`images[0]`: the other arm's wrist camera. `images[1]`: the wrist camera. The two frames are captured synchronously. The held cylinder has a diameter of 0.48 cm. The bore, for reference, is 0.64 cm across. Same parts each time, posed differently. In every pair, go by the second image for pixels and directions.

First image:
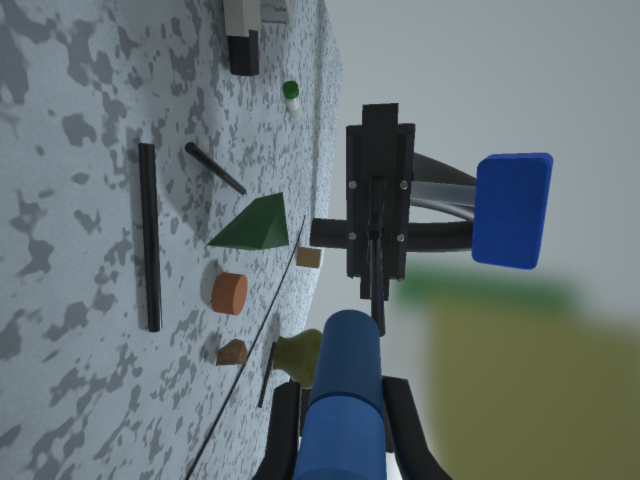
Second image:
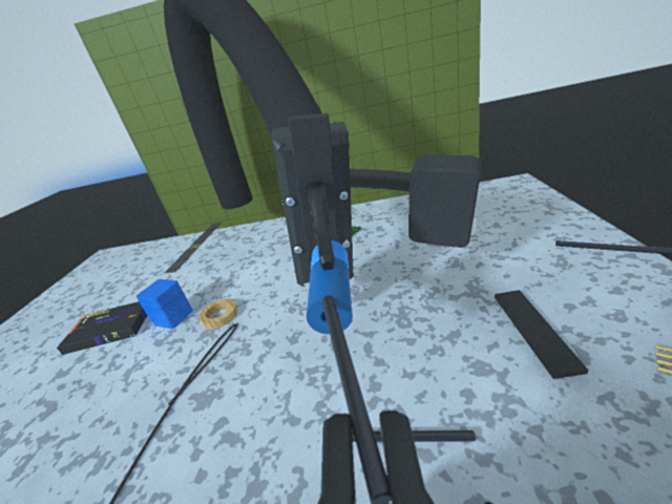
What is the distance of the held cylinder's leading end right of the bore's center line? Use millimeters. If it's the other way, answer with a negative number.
-1
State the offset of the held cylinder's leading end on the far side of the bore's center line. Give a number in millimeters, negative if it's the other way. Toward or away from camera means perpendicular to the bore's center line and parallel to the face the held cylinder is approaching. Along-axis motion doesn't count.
-9
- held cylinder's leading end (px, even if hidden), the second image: (327, 299)
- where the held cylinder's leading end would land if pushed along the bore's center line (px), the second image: (327, 298)
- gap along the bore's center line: 0 mm

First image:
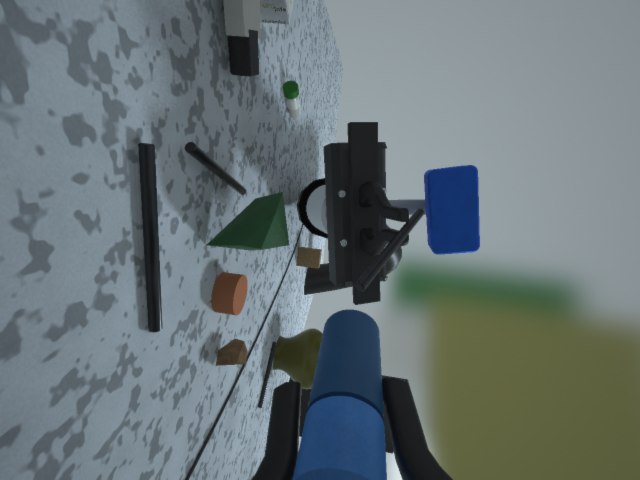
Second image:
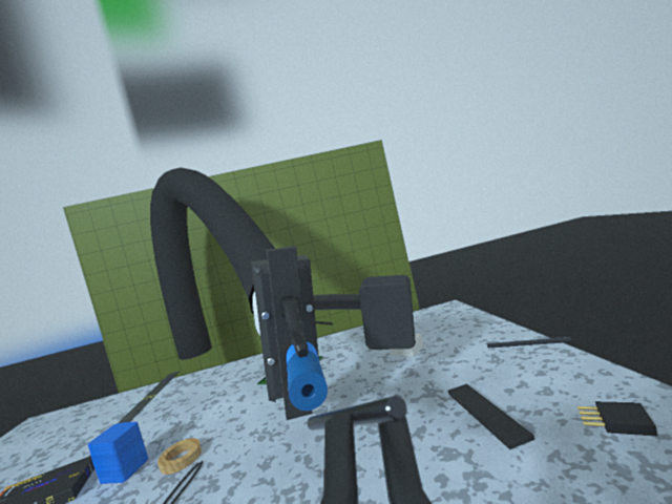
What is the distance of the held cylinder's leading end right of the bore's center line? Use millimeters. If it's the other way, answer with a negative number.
-1
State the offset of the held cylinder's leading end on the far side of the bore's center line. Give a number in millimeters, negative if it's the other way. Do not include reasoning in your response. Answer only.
-2
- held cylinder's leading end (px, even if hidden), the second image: (312, 423)
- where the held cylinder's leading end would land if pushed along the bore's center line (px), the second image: (306, 387)
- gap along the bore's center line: 31 mm
